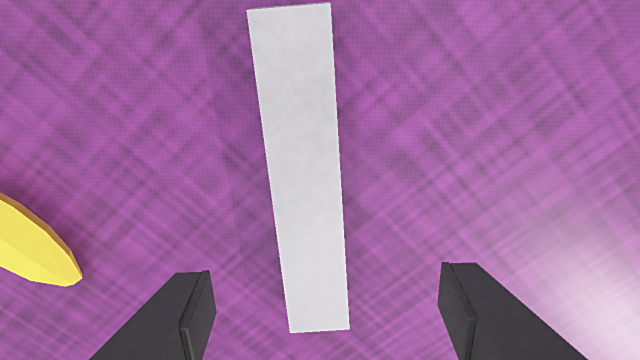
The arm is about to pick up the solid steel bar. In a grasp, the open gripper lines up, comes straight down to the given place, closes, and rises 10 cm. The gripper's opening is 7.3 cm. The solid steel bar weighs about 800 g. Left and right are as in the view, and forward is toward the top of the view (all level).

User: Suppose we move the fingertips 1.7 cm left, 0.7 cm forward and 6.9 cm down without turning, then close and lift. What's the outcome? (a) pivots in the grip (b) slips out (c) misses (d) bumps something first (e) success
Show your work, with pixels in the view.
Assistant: Open fingertips: (208, 183) and (365, 177)
Their height above the table: 1.2 cm
Way in: clear.
The fingers overlap it by 0.9 cm from their tips.
Width at the pads: 3.1 cm
Once gripped, the pads press on it head-on.
Weight: about 800 g
Center of mass: (307, 186), 0.5 cm horizontally from the middle of where it's gripped
The pads can hold that.
Answer: e

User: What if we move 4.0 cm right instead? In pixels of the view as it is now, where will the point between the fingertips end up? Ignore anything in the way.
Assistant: (447, 286)

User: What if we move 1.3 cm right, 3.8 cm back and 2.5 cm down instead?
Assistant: (354, 322)

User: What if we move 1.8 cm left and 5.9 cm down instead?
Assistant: (283, 203)

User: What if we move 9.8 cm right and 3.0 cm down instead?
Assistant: (575, 236)

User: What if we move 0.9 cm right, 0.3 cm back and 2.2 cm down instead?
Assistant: (348, 255)
